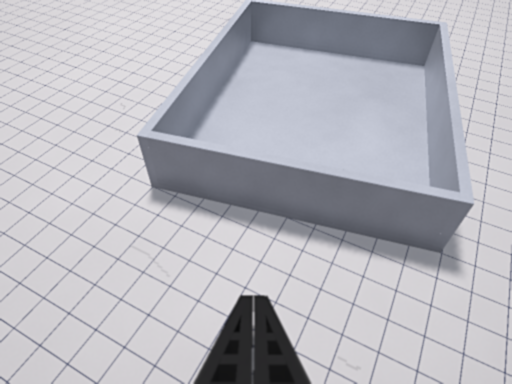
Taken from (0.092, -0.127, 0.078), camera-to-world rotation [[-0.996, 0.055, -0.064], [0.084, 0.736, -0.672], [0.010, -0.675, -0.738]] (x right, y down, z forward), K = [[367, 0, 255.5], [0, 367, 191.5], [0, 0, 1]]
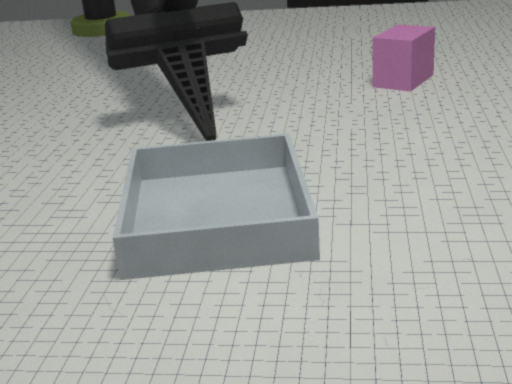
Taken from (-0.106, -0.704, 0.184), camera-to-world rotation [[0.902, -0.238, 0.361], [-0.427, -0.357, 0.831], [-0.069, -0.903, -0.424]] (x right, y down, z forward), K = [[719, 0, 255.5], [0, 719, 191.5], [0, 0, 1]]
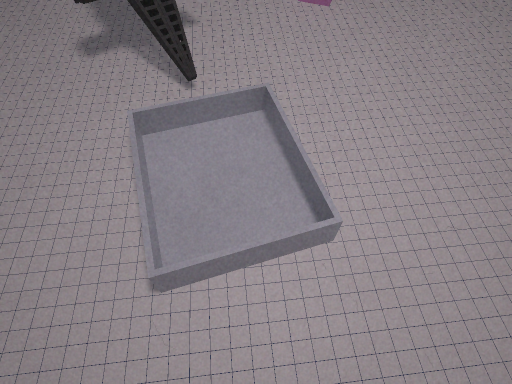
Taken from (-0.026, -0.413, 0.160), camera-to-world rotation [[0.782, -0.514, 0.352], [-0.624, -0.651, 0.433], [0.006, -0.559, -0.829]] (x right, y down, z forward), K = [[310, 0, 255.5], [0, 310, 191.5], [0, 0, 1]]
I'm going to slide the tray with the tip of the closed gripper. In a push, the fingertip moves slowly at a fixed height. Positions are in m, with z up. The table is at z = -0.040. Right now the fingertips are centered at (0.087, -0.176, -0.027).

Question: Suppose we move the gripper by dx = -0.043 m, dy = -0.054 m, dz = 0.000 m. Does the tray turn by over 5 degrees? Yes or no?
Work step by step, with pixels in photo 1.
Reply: The push goes from (253, 307) to (349, 173).
In photo 1, it goes mostly up.
The center of mass is at (317, 102). Projected to the push's height, it's at (319, 95).
The push's line passes right of the center of mass.
Pushing up, right of the center of mass, turns it counterclockwise.
Answer: Yes
